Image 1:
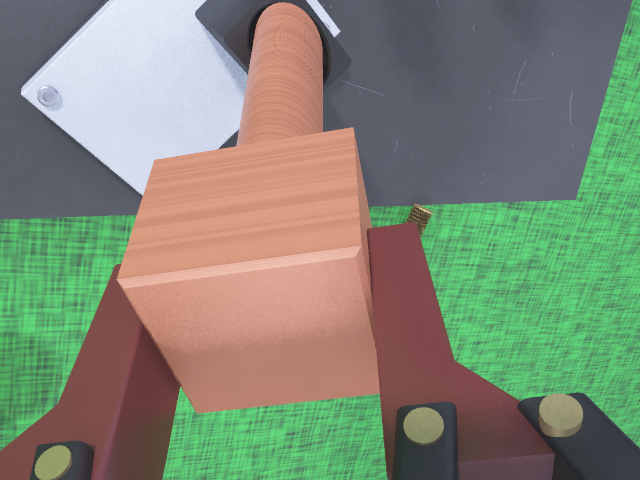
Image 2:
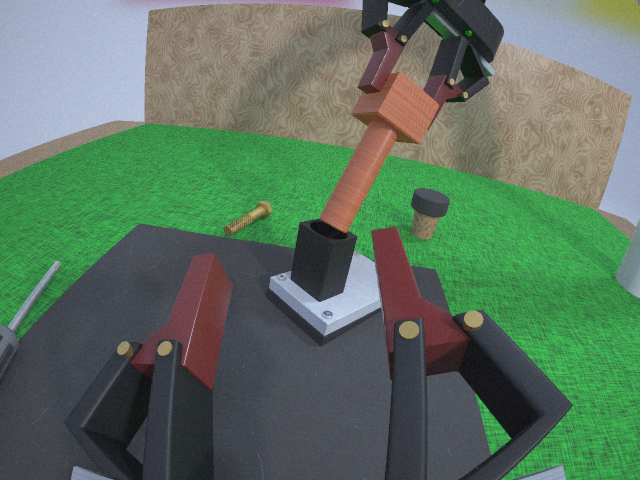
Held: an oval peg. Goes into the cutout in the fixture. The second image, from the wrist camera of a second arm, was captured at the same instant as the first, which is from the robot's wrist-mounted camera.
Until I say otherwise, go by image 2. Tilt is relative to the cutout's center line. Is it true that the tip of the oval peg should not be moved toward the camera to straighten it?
Yes
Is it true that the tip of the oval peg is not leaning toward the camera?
No
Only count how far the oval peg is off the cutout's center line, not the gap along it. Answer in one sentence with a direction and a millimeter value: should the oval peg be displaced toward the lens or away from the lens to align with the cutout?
It should be displaced 1.7 mm away from the lens.
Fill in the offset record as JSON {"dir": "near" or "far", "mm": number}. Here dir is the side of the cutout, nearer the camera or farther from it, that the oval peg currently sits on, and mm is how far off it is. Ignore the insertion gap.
{"dir": "near", "mm": 1.7}
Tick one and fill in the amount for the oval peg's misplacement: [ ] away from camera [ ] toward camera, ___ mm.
Toward camera, 1.7 mm
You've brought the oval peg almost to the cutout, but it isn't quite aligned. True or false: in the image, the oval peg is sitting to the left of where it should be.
False
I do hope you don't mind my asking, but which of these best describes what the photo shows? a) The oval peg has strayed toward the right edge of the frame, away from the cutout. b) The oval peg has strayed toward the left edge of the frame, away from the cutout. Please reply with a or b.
a
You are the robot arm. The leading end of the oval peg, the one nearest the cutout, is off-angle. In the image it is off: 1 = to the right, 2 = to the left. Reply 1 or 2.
2
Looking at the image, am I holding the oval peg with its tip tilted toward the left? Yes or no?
Yes
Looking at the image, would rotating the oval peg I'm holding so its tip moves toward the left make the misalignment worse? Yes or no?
Yes
